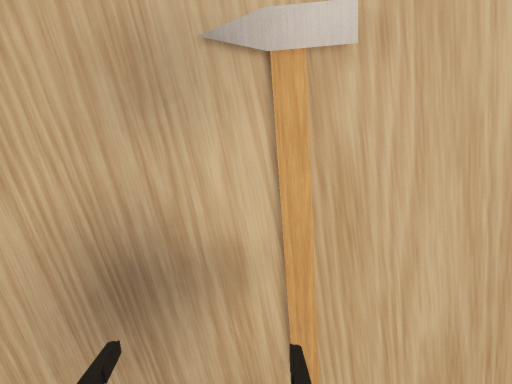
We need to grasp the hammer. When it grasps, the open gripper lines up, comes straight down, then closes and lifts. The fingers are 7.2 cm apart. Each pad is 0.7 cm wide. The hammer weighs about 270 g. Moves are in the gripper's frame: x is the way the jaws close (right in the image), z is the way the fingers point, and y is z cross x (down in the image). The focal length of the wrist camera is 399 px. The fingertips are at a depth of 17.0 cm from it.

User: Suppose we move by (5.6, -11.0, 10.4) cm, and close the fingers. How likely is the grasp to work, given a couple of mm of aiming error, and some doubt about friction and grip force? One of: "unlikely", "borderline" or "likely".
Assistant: likely

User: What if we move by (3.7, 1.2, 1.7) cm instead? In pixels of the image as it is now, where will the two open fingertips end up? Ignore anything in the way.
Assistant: (213, 342) and (367, 345)

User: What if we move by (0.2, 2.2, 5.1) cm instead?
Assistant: (161, 312) and (288, 314)

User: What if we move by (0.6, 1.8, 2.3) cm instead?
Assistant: (153, 342) and (298, 345)
